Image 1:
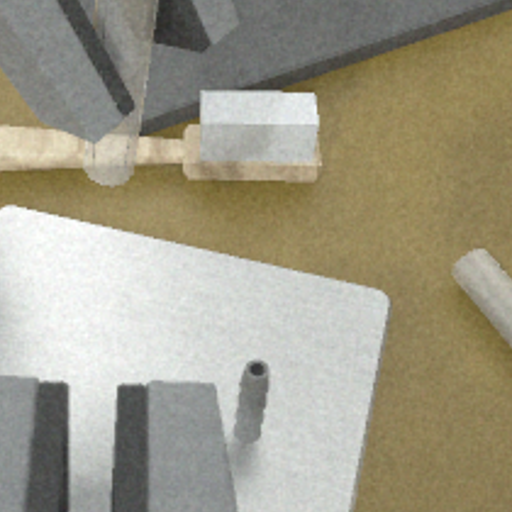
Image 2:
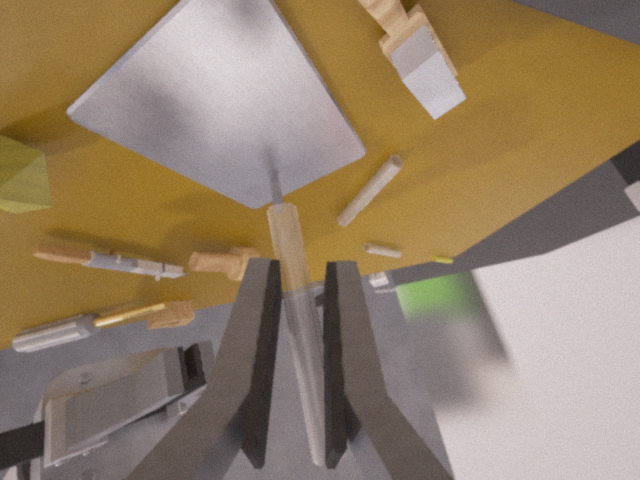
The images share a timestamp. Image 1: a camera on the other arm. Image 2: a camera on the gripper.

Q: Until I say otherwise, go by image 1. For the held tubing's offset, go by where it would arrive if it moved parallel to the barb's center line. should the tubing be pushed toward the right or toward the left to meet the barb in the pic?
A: toward the right
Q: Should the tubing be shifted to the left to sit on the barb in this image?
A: No
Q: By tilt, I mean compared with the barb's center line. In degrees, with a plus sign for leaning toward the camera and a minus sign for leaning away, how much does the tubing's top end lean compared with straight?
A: +6°
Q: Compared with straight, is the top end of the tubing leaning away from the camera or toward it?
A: Toward
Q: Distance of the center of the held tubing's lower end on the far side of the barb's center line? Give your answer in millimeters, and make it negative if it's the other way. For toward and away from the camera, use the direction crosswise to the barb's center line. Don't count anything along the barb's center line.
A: 22
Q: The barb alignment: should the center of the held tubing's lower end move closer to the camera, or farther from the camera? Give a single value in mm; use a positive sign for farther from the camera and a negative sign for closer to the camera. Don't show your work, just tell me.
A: -22
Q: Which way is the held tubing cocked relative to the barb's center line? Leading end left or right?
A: Left
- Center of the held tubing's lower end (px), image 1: [109, 167]
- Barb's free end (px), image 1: [257, 369]
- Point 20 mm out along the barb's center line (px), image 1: [272, 276]
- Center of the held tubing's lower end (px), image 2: [281, 208]
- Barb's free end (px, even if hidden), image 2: [279, 210]
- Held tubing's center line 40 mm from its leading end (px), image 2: [315, 381]
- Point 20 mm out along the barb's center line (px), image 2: [289, 262]
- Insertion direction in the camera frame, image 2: [-0.21, -0.91, 0.35]
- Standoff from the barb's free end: 16 mm
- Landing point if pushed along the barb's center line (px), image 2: [271, 155]
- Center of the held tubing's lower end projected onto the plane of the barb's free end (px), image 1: [113, 243]
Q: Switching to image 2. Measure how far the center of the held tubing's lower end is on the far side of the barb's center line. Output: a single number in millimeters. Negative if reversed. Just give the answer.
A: -31
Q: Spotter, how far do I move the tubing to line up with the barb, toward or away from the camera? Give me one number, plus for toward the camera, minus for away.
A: -31 mm
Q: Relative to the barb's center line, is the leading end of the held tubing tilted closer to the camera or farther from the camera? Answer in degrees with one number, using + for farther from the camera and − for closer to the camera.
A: -9
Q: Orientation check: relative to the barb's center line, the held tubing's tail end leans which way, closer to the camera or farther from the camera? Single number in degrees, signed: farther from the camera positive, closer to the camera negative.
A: 9
